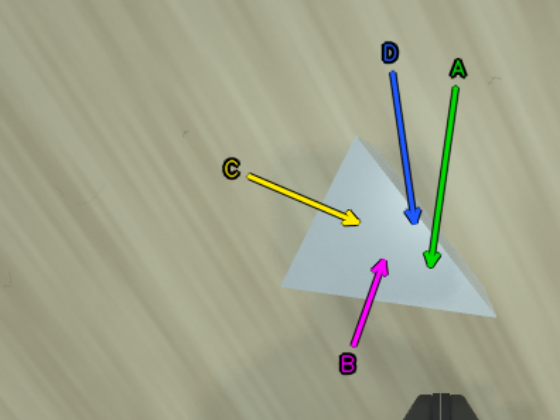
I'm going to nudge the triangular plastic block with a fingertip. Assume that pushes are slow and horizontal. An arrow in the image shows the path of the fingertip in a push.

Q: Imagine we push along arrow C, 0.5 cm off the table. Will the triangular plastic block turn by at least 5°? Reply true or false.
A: false
